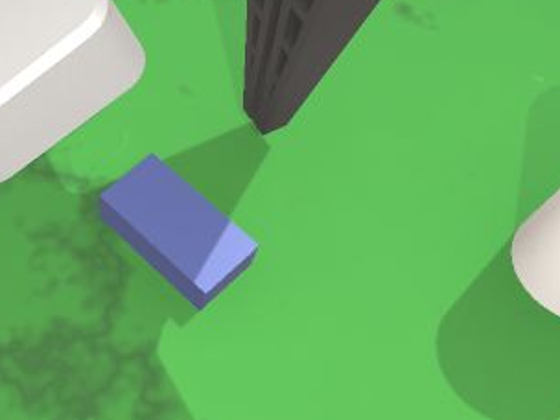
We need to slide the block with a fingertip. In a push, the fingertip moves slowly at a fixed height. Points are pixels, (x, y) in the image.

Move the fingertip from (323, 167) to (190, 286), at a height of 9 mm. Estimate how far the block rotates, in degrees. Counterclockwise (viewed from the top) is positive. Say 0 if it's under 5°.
-52
